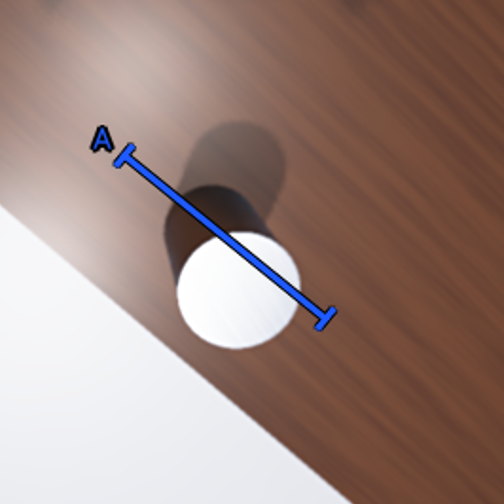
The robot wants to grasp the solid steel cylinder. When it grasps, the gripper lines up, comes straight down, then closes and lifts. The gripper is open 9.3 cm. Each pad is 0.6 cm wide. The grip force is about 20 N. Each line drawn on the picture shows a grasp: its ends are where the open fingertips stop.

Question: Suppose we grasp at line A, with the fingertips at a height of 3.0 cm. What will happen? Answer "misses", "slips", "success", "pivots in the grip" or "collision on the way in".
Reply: success
